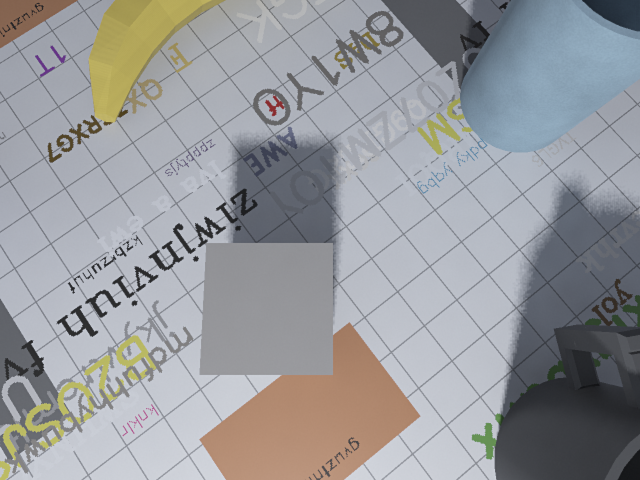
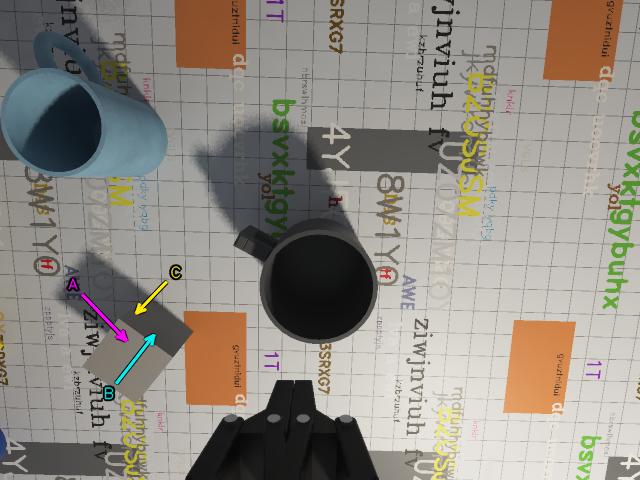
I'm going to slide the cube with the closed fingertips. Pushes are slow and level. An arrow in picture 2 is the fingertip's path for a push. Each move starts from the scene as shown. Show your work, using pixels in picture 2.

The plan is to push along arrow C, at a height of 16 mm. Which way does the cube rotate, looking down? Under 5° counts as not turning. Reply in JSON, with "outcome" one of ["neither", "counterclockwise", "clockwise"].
Center of mass: (142, 347)
Path: (165, 282) to (136, 312)
Looking along the push, its line passes 26 mm right of the center of mass.
Pushing on the right turns it counterclockwise.
Answer: {"outcome": "counterclockwise"}

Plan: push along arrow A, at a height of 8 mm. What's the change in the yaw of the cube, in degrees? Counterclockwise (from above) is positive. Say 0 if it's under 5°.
Center of mass: (142, 347)
Path: (82, 295) to (125, 339)
Looking along the push, its line passes 19 mm right of the center of mass.
Pushing on the right turns it counterclockwise.
Answer: 24
